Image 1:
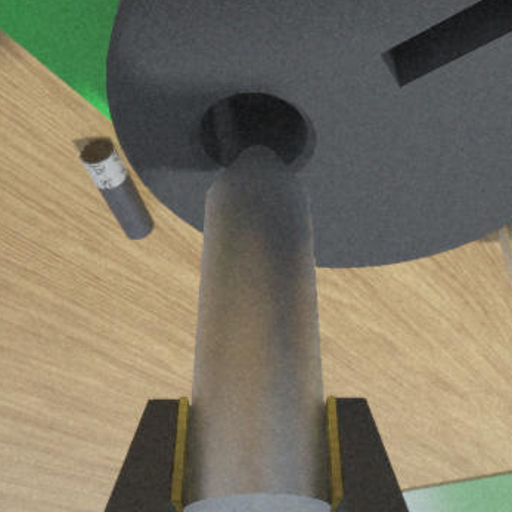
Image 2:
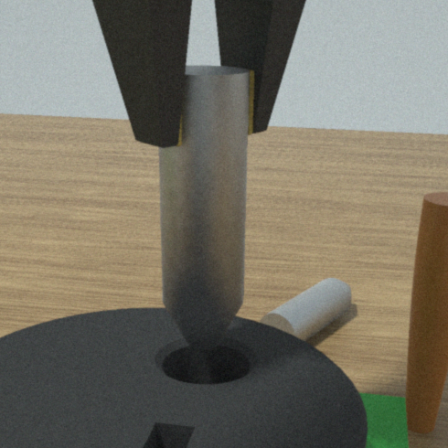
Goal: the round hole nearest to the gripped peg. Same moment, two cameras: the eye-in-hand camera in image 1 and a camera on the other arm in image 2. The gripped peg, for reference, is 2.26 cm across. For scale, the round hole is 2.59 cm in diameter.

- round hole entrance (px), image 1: (253, 142)
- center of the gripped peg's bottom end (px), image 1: (258, 158)
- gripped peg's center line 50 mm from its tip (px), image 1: (258, 360)
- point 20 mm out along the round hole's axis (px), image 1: (252, 207)
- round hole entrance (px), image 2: (206, 358)
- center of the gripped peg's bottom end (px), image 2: (203, 343)
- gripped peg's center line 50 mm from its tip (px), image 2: (203, 170)
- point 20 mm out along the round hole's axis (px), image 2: (206, 295)
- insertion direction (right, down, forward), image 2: [-0.02, 0.92, 0.40]
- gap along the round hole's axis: 5.4 mm
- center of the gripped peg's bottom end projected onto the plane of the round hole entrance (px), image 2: (203, 359)
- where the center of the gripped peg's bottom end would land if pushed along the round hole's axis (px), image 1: (258, 142)
